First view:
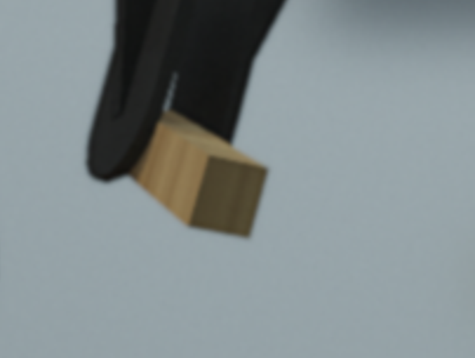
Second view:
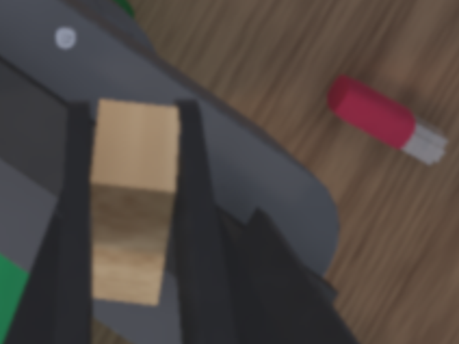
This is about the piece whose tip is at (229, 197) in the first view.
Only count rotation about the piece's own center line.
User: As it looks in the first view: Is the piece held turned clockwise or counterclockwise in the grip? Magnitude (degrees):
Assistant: Counterclockwise, 7 degrees

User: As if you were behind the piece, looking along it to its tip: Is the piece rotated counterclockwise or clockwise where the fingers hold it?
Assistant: Clockwise
